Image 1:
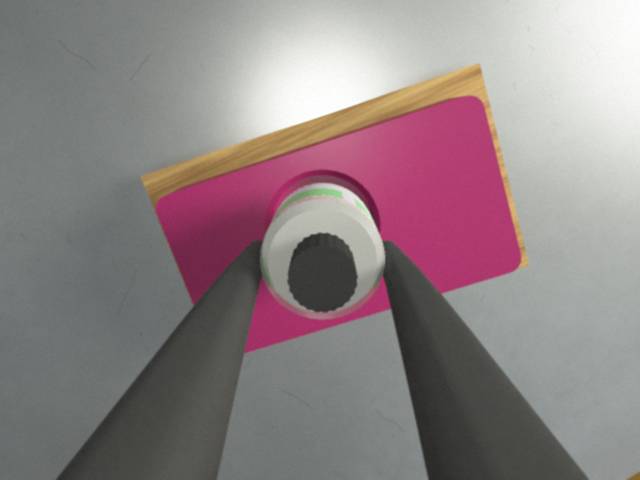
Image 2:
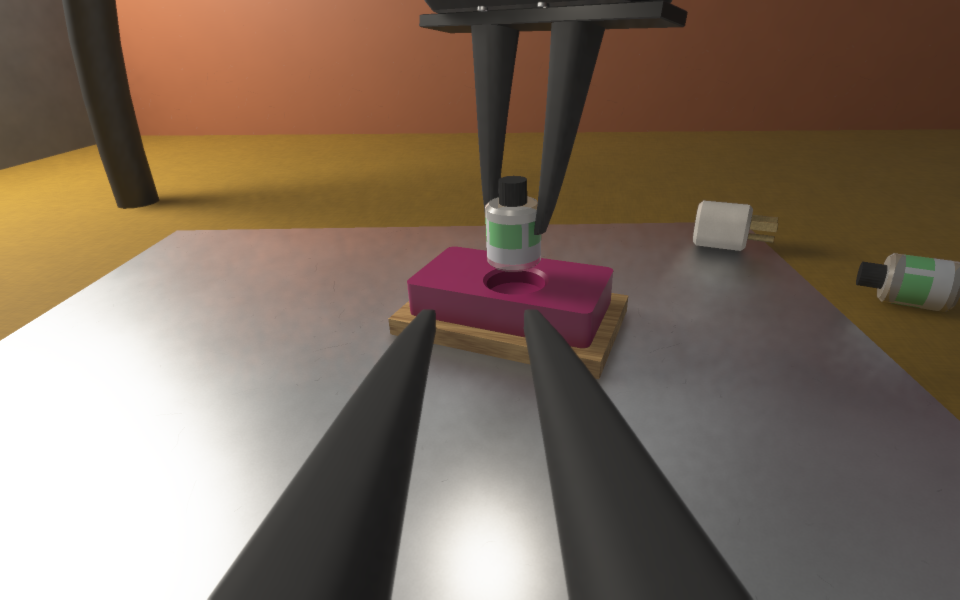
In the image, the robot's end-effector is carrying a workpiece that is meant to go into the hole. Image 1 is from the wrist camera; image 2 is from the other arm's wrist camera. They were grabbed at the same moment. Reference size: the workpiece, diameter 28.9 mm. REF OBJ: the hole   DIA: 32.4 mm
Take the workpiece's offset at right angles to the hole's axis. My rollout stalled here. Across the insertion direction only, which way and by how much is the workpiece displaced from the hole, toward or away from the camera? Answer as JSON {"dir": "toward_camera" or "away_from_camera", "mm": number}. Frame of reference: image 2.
{"dir": "toward_camera", "mm": 1.0}

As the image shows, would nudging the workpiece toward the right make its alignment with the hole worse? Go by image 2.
No

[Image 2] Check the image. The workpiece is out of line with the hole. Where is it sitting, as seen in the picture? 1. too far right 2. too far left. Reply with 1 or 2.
2
